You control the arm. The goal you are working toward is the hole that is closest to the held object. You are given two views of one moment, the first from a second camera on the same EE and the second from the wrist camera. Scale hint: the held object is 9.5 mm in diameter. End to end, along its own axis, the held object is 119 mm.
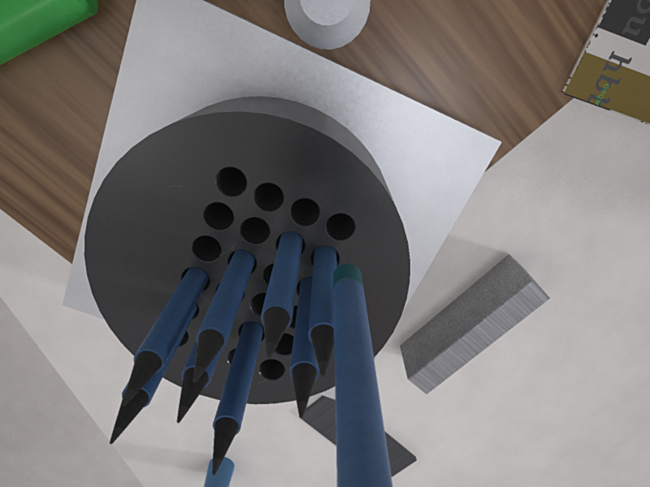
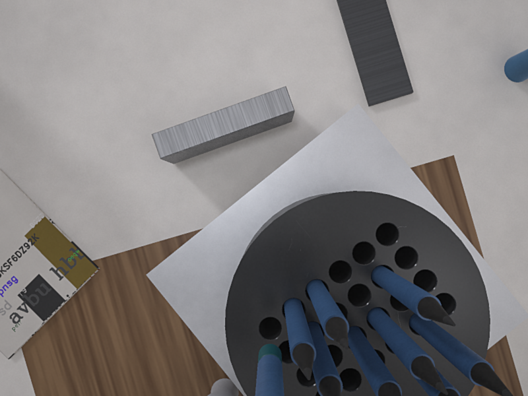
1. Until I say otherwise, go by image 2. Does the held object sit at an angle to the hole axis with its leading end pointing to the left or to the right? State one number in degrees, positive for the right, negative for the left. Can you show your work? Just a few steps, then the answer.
Leading end at [270, 354]
20 mm back along its center line: [269, 377]
If it were straight, that would be at [270, 376]
The difference has a component of 0.3 px to the left
At about 2.76 px/mm, that's 0.3 / 2.76 = 0.1 mm
Its back end leans asin(0.1 / 20) = 0° that way
Answer: 0
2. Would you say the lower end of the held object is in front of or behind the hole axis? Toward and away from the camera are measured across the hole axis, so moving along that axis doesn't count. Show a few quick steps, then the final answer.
Image 2: leading end at [270, 354], hole at [270, 328]
Image 1: leading end at [347, 275], hole at [340, 227]
Let g be the gap along the axis, d the offset away from image 2's camera, and s the offset to the right in image 2
s ≈ -0.2 mm
In image 2 it looks 10.1 mm out along the axis: 0.32 g + 0.95 d = 10.1
In image 1 it looks 16.0 mm out along the axis: 0.36 g - 0.86 d + 0.38 s = 16.0
Solving: g = 38.8 mm, d = -2.4 mm
Answer: in front
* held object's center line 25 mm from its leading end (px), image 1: [350, 314]
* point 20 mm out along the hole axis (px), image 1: [341, 246]
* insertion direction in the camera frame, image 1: [0.00, -0.40, 0.92]
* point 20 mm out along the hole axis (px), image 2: [270, 343]
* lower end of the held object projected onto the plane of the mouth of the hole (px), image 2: [269, 323]
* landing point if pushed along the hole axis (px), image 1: [343, 232]
